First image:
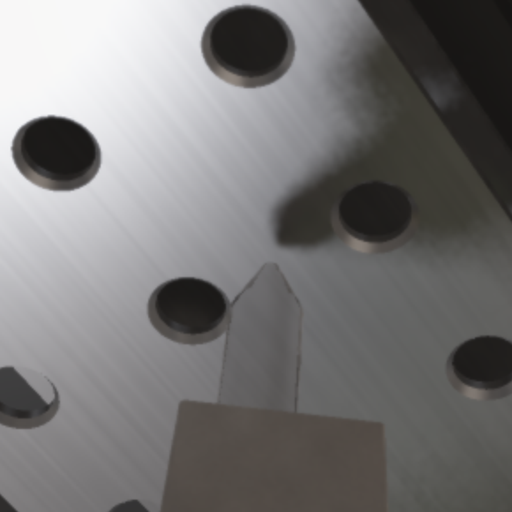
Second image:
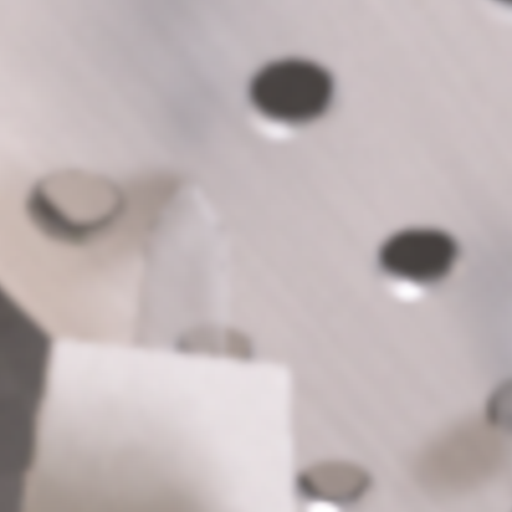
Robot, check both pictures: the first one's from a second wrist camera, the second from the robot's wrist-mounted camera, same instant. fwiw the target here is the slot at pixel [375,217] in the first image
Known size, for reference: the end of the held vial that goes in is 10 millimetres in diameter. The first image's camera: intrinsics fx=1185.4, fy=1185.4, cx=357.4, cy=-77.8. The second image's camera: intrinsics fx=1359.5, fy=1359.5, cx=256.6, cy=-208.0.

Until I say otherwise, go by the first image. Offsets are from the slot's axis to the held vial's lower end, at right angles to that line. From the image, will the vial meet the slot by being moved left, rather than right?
No
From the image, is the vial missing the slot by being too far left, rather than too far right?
Yes
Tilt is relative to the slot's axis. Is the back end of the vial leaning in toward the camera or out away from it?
away
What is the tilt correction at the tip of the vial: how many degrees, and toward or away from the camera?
1.8° away from the camera
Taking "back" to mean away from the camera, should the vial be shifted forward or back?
forward
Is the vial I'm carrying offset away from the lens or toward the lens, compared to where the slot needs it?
It's offset away from the lens.
